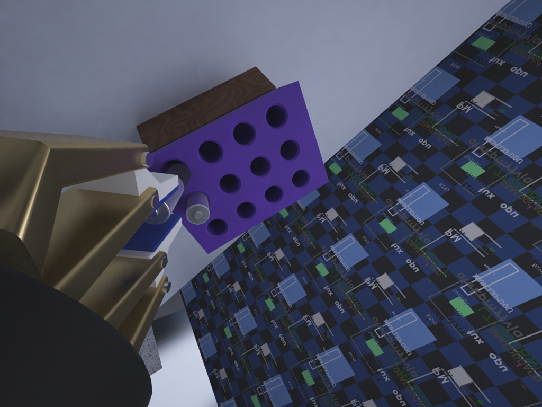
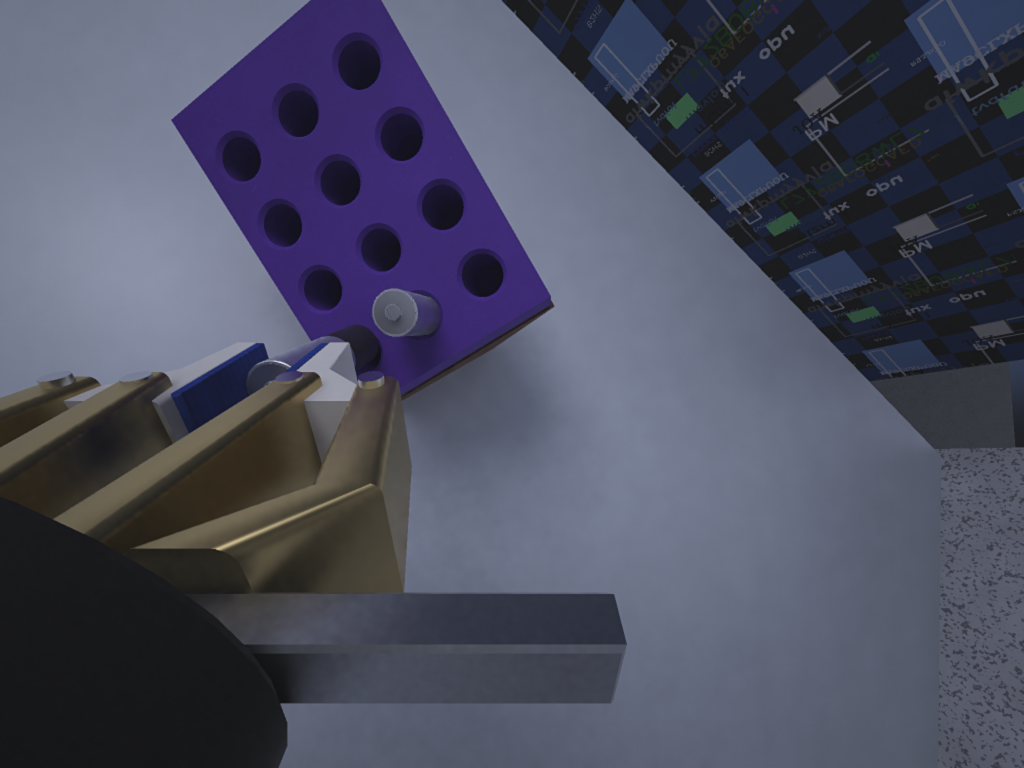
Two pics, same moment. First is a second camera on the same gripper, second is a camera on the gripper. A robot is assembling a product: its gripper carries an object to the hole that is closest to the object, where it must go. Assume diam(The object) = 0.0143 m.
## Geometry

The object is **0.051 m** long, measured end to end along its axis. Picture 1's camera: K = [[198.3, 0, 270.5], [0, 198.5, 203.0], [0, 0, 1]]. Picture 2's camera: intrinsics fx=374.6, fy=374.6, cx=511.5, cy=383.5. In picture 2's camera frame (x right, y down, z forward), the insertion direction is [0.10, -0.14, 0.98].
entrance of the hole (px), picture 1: (174, 171)
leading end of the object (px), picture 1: (180, 173)
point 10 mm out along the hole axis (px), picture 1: (173, 175)
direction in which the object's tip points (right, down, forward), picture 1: [-0.15, -0.47, 0.87]
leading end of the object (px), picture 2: (359, 344)
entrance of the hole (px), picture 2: (360, 353)
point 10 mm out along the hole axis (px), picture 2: (345, 354)
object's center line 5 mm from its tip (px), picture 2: (353, 347)
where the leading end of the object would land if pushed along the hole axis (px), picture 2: (362, 343)
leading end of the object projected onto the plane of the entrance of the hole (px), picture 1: (180, 172)

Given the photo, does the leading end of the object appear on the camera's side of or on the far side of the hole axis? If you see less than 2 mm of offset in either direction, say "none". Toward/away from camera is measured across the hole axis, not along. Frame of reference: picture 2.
none

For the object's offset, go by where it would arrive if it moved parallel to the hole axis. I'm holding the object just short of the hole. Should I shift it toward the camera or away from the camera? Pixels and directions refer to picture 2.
I should shift it away from the camera.

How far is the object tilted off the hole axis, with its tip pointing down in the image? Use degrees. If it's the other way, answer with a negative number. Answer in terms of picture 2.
-11

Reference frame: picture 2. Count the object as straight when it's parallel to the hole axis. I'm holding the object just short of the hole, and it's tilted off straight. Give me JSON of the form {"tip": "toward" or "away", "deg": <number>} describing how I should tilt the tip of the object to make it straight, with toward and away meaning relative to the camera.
{"tip": "toward", "deg": 5}

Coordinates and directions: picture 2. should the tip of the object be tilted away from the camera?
no

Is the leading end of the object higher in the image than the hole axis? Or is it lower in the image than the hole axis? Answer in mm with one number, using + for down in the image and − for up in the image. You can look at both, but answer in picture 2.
-3

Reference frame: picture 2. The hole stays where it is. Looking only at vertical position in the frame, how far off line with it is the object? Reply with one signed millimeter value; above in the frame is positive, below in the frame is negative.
+3 mm
